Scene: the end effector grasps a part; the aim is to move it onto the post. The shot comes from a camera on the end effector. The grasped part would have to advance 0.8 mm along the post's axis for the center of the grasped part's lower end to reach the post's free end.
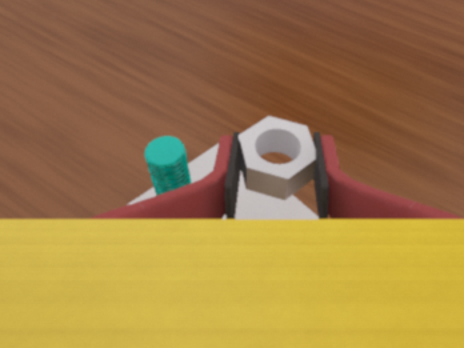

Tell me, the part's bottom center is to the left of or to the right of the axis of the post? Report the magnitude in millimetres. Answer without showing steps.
right, 25.6 mm

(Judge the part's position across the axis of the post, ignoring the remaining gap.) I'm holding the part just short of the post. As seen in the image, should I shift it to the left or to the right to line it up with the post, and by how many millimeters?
To the left, 25.6 mm

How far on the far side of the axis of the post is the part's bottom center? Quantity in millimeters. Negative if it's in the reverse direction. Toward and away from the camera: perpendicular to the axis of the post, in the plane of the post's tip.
-11.0

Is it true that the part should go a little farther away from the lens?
Yes
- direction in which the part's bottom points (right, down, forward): [-0.07, 0.65, 0.76]
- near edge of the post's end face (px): (165, 165)
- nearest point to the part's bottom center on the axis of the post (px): (164, 147)
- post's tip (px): (164, 149)
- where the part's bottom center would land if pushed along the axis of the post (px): (275, 171)
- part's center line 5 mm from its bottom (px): (276, 155)
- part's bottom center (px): (275, 169)
